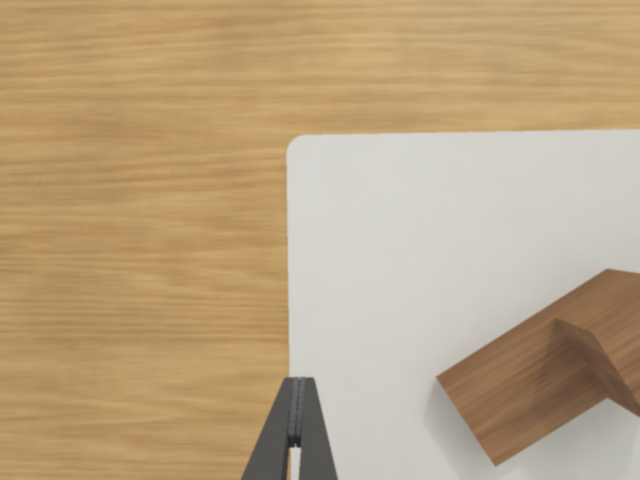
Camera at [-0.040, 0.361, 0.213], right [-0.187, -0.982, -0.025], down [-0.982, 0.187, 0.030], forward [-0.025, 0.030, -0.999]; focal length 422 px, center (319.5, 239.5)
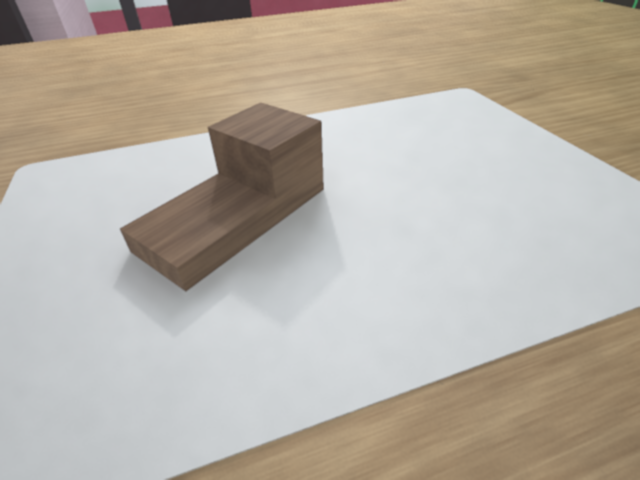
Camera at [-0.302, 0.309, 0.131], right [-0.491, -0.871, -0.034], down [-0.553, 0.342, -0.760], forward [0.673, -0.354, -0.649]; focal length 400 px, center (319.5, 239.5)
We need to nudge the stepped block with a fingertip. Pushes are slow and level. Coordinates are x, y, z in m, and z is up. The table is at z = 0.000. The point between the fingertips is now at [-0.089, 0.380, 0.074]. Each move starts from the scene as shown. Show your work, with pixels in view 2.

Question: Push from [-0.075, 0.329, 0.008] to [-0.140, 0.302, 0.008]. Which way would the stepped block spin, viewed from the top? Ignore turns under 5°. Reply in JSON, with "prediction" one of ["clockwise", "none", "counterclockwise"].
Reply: Center of mass: [247, 182]
Path: [99, 195] to [174, 243]
Looking along the push, its line passes 0.050 m right of the center of mass.
Pushing on the right turns it counterclockwise.
Answer: {"prediction": "counterclockwise"}

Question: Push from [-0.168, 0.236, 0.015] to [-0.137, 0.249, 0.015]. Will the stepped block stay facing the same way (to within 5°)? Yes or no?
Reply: Center of mass: [247, 182]
Path: [322, 217] to [271, 194]
The line of the push goes through the center of mass.
That leaves almost no lever to turn it.
Answer: Yes

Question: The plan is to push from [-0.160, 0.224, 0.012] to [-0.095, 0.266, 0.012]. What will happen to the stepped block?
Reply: Center of mass: [247, 182]
Path: [335, 207] to [216, 174]
Looking along the push, its line passes 0.005 m right of the center of mass.
Pushing on the right turns it counterclockwise.
Answer: It slides, and turns counterclockwise by about 30° (seen from above).

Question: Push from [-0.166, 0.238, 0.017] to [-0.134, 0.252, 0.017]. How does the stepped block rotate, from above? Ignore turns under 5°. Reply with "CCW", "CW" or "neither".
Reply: Center of mass: [247, 182]
Path: [316, 213] to [264, 190]
Looking along the push, its line passes 0.001 m left of the center of mass.
That leaves almost no lever to turn it.
Answer: neither
